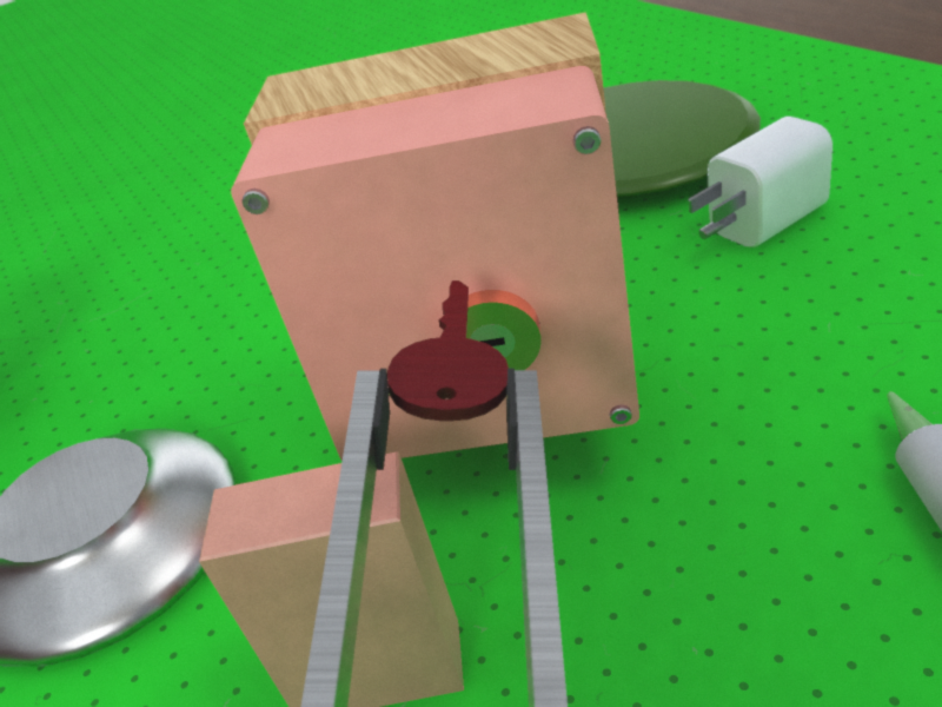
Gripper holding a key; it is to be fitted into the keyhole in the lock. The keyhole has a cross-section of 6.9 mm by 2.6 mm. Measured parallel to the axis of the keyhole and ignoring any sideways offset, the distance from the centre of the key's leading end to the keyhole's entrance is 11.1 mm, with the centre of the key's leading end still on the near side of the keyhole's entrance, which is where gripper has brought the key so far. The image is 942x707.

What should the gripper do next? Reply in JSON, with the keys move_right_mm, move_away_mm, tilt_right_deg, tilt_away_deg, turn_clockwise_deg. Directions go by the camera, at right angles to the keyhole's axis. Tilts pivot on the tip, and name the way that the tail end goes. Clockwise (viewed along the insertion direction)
{"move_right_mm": 9.1, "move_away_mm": 26.0, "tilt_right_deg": 1, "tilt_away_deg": 3, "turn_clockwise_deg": -11}
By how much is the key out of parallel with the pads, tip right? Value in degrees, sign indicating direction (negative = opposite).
1
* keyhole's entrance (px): (492, 342)
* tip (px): (455, 284)
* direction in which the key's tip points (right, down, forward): [0.02, -0.58, 0.81]
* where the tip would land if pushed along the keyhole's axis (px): (456, 259)
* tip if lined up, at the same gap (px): (492, 368)
